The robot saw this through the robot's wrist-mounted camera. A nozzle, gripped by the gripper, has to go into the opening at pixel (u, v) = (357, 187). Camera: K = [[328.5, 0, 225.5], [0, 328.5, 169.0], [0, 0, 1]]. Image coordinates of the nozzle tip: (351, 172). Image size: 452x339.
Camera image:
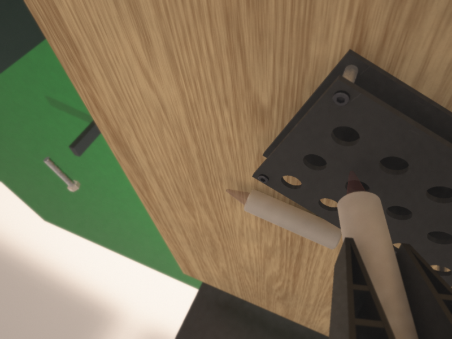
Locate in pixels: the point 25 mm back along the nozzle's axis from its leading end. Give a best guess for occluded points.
(361, 219)

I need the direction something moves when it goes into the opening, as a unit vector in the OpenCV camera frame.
[0.42, -0.75, 0.52]

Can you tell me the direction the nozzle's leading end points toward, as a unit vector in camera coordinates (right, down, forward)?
[0.10, -0.74, 0.67]

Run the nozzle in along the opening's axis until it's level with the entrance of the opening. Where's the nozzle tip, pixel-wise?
(352, 168)

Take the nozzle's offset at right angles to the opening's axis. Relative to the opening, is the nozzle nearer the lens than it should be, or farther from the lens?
Nearer

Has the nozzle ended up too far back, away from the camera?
No

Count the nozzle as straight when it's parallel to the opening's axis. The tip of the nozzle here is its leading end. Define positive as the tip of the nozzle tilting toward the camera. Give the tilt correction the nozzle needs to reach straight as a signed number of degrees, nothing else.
4.6

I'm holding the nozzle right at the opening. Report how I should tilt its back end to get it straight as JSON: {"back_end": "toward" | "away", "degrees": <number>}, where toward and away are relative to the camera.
{"back_end": "away", "degrees": 4.6}
